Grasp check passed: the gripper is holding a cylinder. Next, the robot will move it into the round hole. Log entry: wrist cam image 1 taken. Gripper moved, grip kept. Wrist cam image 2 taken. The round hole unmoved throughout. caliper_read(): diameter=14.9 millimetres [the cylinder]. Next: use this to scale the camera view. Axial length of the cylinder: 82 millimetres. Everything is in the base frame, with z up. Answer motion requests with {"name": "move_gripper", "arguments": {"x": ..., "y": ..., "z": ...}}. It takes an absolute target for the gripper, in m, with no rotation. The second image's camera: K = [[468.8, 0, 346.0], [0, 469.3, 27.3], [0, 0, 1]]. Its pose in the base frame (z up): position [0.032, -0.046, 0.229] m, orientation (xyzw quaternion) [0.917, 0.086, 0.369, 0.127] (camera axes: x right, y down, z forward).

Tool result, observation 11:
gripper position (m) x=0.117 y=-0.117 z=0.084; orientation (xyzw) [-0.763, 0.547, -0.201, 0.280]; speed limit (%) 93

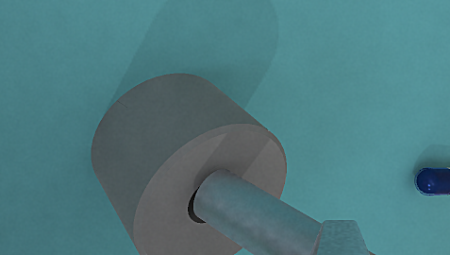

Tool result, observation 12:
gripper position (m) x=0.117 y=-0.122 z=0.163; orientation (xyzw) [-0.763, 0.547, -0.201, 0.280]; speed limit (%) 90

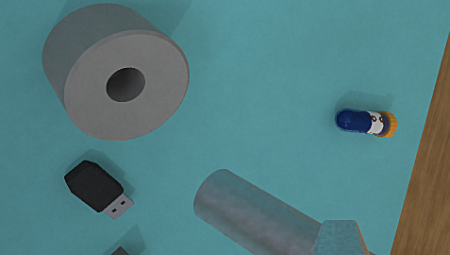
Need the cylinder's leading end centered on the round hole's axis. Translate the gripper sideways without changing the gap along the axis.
{"name": "move_gripper", "arguments": {"x": 0.118, "y": -0.121, "z": 0.163}}
